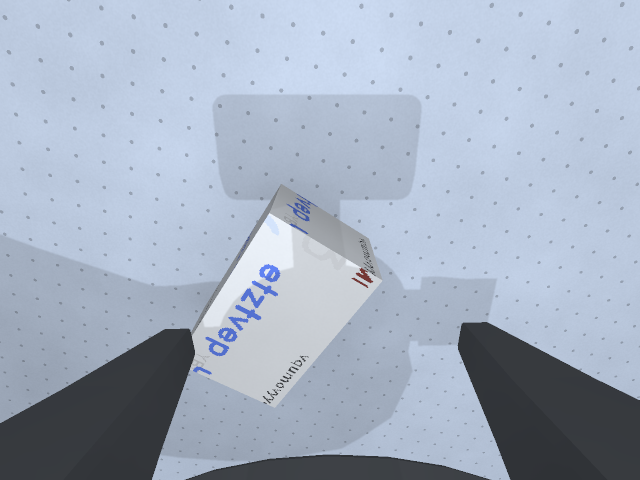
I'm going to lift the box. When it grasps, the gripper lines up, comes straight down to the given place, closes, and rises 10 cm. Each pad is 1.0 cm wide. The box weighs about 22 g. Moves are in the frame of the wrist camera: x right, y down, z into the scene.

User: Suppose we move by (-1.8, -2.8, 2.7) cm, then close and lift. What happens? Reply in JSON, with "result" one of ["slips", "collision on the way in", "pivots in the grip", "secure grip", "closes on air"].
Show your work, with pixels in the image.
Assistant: Open fingertips: (170, 245) and (381, 240)
Their height above the table: 0.7 cm
Way in: clear.
The fingers overlap it by 2.5 cm from their tips.
Width at the pads: 5.1 cm
Once gripped, the pads press on it about 10° from head-on.
Weight: about 22 g
Center of mass: (278, 296), 2.1 cm horizontally from the middle of where it's gripped
The pads can hold that.
Answer: {"result": "secure grip"}
